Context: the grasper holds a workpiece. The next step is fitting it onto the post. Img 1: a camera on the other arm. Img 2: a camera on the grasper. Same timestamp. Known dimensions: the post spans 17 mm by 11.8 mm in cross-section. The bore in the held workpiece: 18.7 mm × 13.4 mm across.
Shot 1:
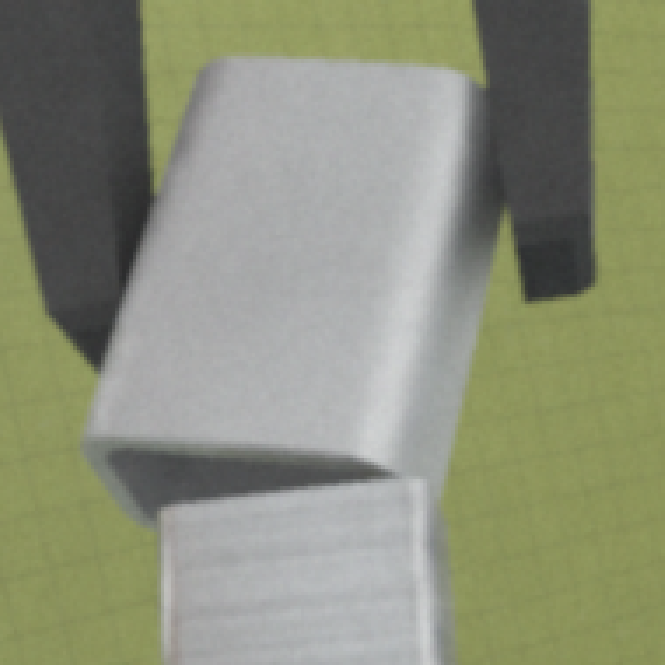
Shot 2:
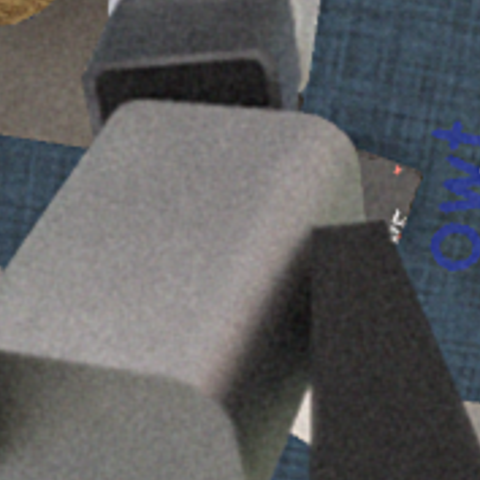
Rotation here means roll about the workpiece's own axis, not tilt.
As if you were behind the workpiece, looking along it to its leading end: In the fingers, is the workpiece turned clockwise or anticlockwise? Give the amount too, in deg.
0°
